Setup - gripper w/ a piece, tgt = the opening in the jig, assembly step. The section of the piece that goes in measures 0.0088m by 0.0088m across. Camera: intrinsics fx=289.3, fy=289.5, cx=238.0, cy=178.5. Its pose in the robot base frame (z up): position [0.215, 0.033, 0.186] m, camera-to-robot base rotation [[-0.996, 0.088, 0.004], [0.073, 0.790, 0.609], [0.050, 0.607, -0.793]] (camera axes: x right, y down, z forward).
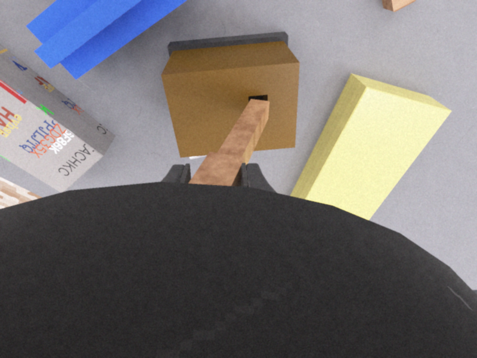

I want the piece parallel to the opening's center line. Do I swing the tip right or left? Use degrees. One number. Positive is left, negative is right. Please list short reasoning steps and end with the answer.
Tip at (259, 108)
50 mm back along its center line: (226, 170)
If it were straight, that would be at (276, 170)
The difference has a component of 47.6 px left
At about 2.95 px/mm, that's 47.6 / 2.95 = 16.1 mm
Its back end leans asin(16.1 / 50) = 19° that way, so its tip points right
Final answer: 19

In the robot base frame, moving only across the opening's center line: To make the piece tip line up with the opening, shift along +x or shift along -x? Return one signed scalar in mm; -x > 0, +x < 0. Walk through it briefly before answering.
Move right ≈ -0.2 mm, along [-0.98, -0.21, 0.00]
Move to the far side ≈ 0.1 mm, along [-0.21, 0.98, 0.00]
x: -0.2 × -0.98 + 0.1 × -0.21 = 0.2 mm
Final answer: -0.2

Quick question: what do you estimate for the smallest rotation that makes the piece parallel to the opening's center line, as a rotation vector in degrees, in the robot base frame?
[0, -19, 0]

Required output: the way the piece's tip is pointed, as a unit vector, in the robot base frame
[-0.33, 0.00, -0.94]

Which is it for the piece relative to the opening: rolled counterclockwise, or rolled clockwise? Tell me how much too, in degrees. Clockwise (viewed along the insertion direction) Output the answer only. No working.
clockwise, 5°
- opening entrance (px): (258, 104)
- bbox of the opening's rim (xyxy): [248, 94, 267, 114]
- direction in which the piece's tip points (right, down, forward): [0.28, -0.60, 0.75]
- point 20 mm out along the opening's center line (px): (263, 123)
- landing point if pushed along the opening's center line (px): (258, 104)
